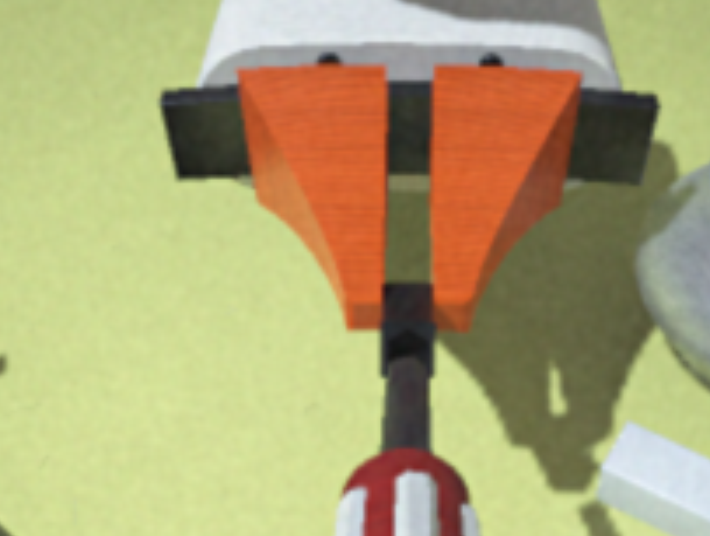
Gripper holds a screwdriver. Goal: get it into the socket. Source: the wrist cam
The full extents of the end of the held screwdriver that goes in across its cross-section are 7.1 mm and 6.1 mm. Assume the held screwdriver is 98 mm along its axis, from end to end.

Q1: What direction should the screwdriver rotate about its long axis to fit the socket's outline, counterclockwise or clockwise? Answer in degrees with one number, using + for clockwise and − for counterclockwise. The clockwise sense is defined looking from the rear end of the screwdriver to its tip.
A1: -17
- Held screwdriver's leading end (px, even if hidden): (407, 374)
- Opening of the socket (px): (407, 350)
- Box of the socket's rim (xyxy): [388, 330, 427, 369]
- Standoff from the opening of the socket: 12.1 mm
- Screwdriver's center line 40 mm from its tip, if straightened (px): (406, 498)
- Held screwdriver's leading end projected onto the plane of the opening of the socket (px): (407, 348)
